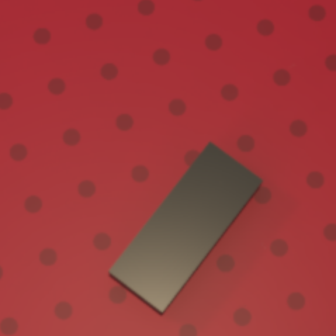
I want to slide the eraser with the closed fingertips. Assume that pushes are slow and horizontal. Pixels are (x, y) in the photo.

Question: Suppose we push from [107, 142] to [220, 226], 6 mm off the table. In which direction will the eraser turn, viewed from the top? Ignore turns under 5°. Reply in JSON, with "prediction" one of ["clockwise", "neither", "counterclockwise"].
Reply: {"prediction": "clockwise"}
